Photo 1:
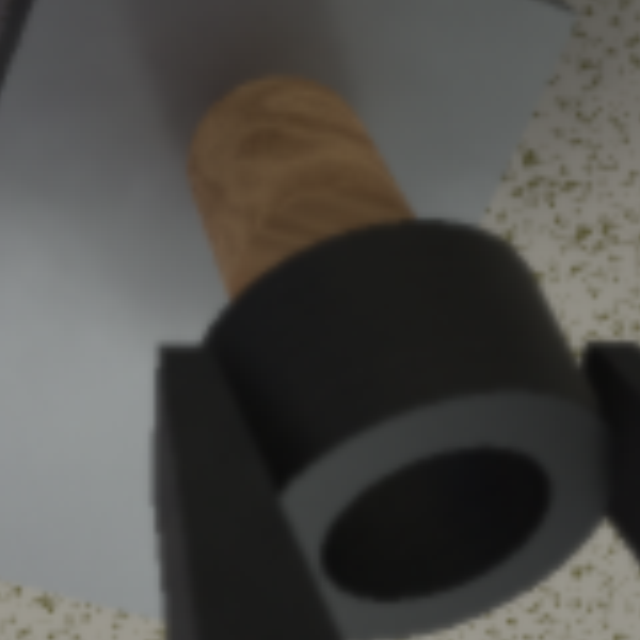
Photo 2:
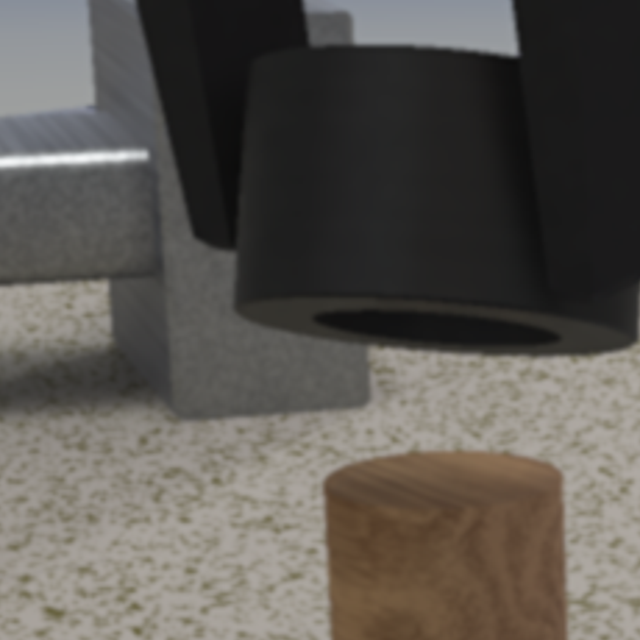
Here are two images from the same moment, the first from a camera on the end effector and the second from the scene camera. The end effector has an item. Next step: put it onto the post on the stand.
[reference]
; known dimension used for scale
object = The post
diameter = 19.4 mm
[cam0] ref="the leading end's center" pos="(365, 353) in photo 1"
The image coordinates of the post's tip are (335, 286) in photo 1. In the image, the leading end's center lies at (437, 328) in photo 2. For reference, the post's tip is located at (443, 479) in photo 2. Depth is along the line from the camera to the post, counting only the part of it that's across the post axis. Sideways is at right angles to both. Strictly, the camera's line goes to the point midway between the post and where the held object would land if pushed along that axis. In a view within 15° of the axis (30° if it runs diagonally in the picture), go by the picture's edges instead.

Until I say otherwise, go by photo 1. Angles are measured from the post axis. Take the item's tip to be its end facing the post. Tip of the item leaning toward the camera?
Yes

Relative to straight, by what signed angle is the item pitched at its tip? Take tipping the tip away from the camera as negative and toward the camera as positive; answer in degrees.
+20°
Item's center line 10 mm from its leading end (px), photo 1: (402, 440)
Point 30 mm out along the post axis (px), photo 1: (412, 460)
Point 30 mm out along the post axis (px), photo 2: (428, 108)
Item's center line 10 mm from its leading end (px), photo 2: (445, 205)
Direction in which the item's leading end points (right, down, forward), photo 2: [-0.06, 1.00, -0.02]
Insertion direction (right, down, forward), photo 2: [-0.01, 0.95, 0.31]
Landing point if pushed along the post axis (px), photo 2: (443, 478)
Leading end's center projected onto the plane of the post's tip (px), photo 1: (336, 287)

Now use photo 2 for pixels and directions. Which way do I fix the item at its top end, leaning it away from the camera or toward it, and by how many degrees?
Toward the camera, 19°

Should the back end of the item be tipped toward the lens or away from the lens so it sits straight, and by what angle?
Toward the lens, 19°
